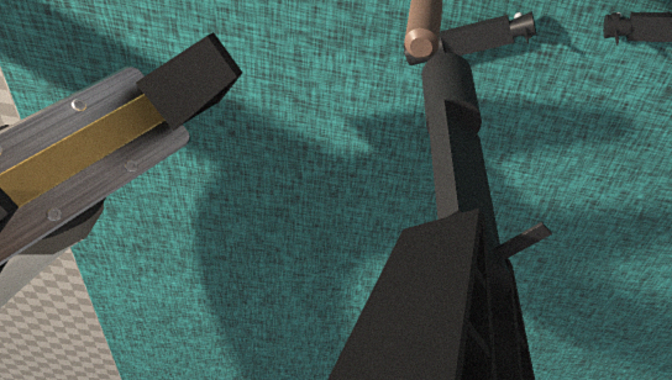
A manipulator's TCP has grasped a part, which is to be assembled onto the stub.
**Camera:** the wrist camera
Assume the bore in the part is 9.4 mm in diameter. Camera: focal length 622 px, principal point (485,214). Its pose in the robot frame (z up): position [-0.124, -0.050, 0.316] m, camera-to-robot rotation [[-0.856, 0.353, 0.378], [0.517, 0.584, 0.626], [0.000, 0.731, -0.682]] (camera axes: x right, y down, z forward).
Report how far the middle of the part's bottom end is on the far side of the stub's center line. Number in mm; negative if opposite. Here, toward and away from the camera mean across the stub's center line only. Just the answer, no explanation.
7

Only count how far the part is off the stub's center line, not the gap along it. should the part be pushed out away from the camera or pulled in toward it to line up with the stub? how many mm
pulled in toward the camera, 7 mm

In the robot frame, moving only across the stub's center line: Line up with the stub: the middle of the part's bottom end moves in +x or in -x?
+x

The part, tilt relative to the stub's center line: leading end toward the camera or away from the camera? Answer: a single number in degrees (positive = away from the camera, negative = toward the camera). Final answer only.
3

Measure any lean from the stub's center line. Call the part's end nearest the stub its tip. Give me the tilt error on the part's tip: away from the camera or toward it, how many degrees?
Away from the camera, 3°

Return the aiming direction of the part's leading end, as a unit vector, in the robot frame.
[0.13, -0.03, -0.99]

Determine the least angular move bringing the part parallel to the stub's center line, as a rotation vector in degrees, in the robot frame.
[2, 7, 0]

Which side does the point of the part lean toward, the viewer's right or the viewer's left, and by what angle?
The viewer's left, 7°

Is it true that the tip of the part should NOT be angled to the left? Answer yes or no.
yes

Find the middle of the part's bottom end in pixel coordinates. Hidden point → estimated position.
(447,74)

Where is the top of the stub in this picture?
(421,47)

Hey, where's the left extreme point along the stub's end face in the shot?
(410,45)

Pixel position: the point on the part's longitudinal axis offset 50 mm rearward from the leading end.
(465,199)

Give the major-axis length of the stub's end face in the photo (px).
22 px

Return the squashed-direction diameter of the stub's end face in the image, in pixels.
19 px

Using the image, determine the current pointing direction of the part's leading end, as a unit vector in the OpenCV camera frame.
[-0.12, -0.70, 0.71]

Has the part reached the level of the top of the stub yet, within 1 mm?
Yes

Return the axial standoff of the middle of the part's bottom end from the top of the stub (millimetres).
1 mm

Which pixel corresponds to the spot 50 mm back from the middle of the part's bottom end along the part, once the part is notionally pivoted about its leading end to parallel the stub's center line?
(437,208)

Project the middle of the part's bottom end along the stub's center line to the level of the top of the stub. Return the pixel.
(447,72)
